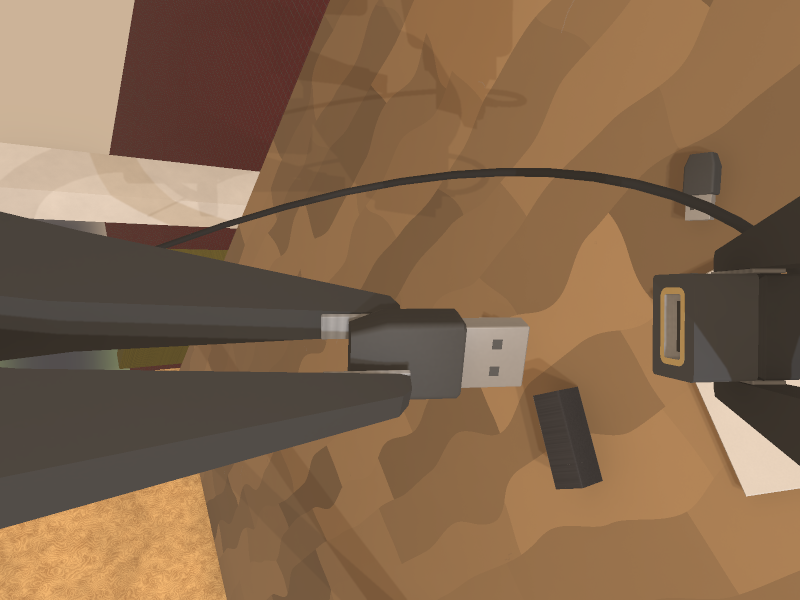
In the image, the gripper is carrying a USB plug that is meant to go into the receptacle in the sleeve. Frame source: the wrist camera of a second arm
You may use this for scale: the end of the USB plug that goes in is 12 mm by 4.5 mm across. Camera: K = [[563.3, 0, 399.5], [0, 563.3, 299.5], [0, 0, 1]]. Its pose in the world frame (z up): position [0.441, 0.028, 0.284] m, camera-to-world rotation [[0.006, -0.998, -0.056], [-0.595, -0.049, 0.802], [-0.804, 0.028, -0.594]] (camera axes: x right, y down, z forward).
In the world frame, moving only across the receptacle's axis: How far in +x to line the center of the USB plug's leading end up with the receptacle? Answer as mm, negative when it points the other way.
+4

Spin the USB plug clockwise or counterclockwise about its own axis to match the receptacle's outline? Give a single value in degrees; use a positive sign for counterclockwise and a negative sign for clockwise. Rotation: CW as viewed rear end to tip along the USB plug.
+19
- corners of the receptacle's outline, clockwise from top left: (664, 293), (680, 293), (680, 360), (664, 357)

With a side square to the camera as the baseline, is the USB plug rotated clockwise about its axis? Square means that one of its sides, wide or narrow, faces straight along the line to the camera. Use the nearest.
yes
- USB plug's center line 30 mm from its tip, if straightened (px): (357, 354)

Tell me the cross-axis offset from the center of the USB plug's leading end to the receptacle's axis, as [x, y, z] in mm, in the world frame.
[4.4, -0.3, 0.1]
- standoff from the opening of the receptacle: 30 mm
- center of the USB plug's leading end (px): (521, 351)

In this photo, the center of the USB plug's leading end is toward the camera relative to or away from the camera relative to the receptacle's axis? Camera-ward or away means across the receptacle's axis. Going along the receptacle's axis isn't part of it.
away

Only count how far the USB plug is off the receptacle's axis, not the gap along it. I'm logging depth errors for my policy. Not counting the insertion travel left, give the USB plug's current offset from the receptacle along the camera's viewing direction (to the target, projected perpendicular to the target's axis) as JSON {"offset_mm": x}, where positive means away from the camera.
{"offset_mm": 1}
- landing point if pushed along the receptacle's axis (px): (670, 349)

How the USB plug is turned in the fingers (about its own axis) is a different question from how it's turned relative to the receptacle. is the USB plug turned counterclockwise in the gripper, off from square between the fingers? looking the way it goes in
yes

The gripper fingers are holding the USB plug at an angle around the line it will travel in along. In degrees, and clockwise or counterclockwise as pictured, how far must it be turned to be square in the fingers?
27 degrees, clockwise
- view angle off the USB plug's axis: 69°

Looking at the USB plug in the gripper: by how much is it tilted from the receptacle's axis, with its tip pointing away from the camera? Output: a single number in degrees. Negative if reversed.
0

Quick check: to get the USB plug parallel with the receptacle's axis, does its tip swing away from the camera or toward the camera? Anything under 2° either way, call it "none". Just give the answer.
none

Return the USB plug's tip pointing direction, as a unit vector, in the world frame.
[0.00, -0.46, -0.89]
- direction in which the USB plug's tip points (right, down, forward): [0.99, 0.00, 0.16]

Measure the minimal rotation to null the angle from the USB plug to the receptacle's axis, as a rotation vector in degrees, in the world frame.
[0, 0, 0]
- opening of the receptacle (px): (672, 326)
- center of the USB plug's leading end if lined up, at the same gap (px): (522, 327)
